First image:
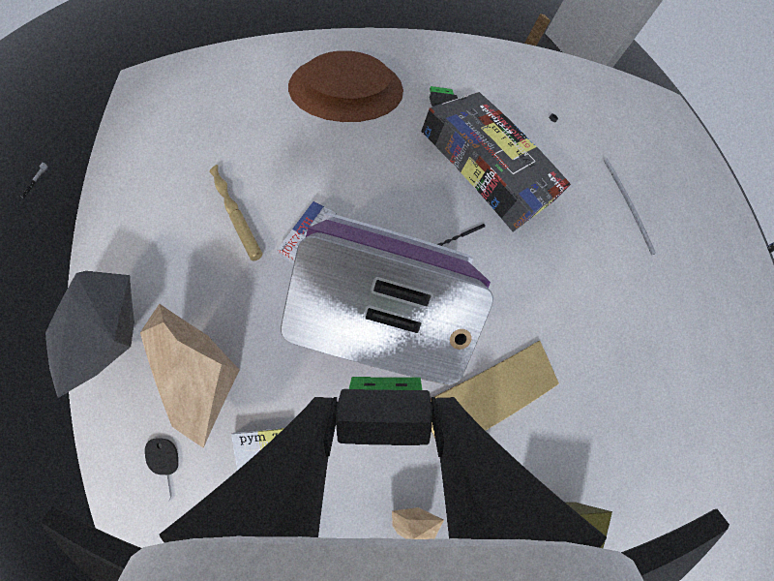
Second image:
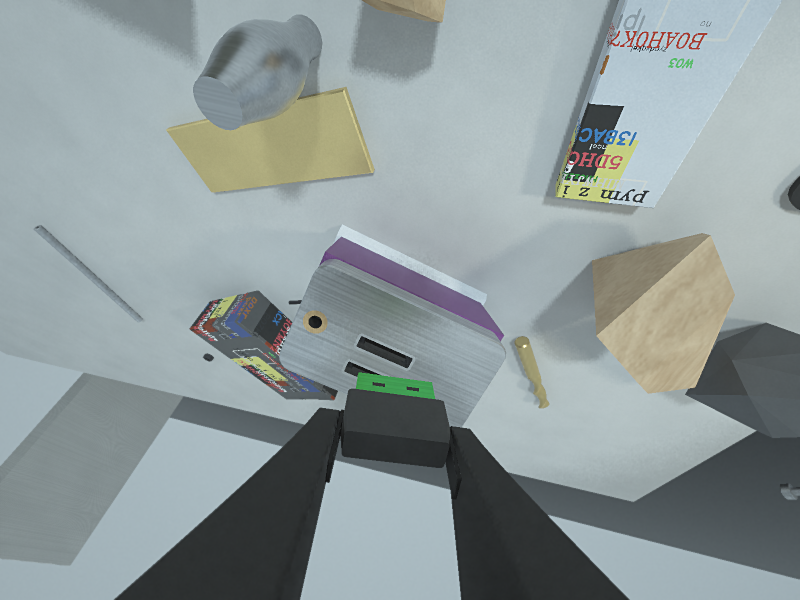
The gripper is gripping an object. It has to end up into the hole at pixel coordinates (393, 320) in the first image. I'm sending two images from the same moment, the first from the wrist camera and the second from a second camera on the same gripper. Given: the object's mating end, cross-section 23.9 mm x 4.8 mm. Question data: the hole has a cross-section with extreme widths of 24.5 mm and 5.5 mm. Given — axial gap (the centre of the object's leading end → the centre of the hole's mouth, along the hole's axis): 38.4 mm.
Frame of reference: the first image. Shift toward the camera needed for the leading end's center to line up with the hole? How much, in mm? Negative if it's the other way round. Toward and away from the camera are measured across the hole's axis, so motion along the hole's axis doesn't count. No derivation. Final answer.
+8.3
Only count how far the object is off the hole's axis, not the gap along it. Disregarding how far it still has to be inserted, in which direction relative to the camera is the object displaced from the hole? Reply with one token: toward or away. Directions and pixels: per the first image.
away
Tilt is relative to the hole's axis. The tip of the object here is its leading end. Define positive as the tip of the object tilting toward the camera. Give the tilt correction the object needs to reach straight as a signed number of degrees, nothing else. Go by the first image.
2
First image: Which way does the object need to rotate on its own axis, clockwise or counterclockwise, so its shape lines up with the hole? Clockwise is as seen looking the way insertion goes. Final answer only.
Clockwise
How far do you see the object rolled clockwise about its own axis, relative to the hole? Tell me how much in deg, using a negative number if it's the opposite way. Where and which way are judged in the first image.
-17
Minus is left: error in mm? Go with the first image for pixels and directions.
-2.9 mm
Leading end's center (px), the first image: x=386, y=382
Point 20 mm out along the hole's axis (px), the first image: x=393, y=339
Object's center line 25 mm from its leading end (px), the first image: x=383, y=425
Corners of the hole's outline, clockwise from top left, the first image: x=368, y=307, x=421, y=322, x=417, y=333, x=364, y=318
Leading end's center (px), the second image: x=394, y=383
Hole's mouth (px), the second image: x=384, y=352
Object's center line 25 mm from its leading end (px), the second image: x=395, y=437
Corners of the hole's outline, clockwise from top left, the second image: x=361, y=335, x=413, y=358, x=407, y=368, x=356, y=346
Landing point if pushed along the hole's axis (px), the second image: x=394, y=335
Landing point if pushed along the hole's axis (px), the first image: x=386, y=338
